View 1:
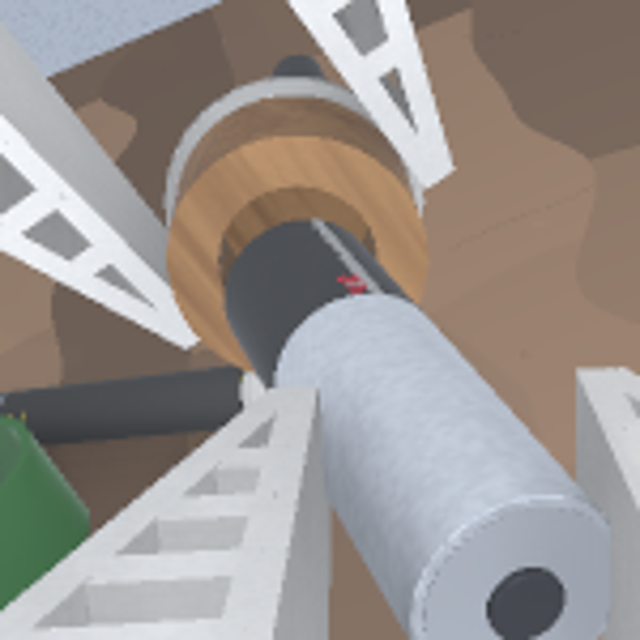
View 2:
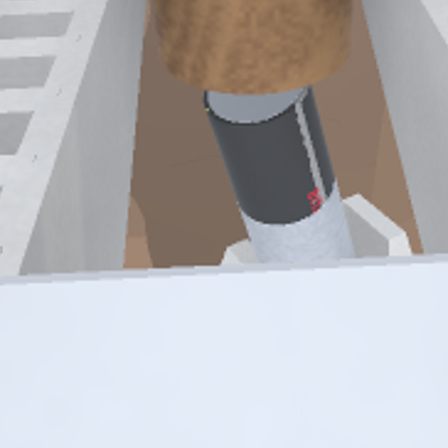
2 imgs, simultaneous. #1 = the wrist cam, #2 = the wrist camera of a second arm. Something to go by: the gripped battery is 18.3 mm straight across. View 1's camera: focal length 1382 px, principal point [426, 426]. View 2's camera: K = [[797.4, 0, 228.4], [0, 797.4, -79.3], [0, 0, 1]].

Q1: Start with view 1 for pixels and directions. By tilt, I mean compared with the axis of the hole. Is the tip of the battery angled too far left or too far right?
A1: Too far left
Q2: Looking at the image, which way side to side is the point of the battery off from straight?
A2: Left
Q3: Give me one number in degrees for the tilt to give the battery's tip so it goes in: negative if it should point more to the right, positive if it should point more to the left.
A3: -14°
